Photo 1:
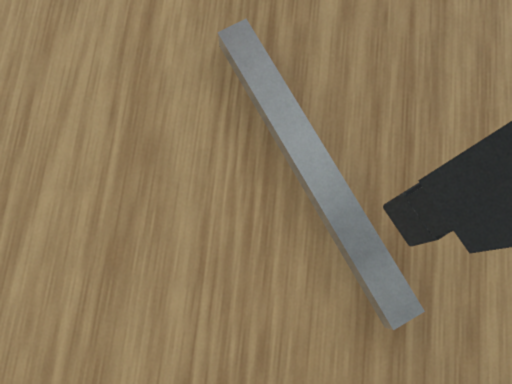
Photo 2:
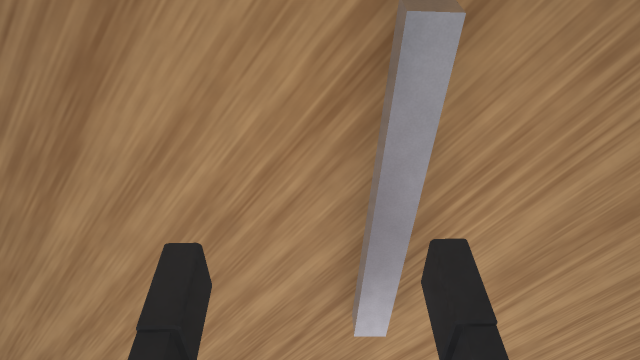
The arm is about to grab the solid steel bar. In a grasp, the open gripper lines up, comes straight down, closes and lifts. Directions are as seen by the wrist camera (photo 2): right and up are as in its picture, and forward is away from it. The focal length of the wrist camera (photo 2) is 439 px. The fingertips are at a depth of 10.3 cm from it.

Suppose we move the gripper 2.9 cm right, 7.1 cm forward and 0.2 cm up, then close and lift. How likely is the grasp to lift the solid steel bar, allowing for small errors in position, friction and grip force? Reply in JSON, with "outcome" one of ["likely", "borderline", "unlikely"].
{"outcome": "borderline"}

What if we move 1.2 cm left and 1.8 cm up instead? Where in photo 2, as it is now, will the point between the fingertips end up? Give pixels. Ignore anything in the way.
[267, 185]

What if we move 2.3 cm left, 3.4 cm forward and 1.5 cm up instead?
[242, 196]
